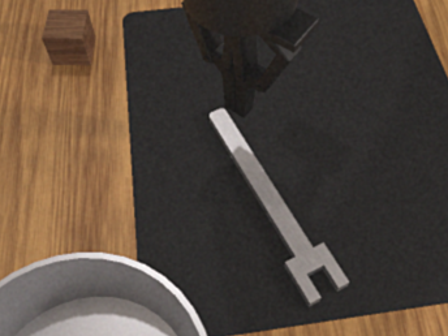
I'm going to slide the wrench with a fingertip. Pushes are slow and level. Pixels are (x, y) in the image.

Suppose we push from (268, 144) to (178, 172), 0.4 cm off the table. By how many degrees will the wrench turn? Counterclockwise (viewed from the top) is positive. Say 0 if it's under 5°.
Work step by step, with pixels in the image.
In the image, it goes mostly left.
The center of mass is at (272, 204).
The push's line passes above the center of mass.
Pushing left, above the center of mass, turns it counterclockwise.
Answer: 34
